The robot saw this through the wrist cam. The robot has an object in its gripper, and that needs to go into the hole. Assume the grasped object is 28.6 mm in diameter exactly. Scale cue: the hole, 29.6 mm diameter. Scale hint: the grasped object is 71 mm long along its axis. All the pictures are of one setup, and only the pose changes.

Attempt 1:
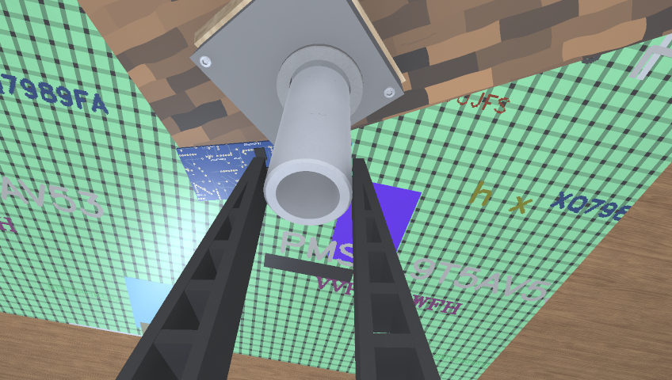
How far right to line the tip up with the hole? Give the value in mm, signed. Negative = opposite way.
0.0
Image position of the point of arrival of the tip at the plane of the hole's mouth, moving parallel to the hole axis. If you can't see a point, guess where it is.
[320, 90]

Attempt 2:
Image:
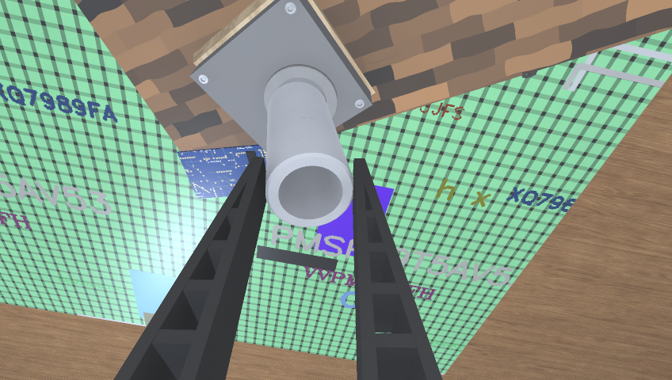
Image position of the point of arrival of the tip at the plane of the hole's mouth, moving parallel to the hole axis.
[302, 82]
